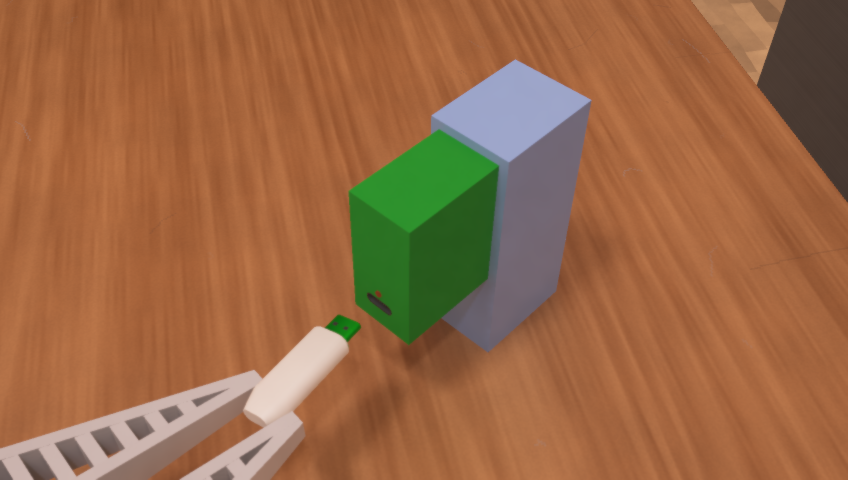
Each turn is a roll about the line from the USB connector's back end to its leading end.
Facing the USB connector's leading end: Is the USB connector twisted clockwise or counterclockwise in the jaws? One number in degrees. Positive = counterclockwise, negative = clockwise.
-9
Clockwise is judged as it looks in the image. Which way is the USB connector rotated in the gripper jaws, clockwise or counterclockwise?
Counterclockwise
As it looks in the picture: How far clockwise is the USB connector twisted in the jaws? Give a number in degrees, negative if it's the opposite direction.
-9
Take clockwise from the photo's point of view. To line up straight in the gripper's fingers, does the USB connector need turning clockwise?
Yes
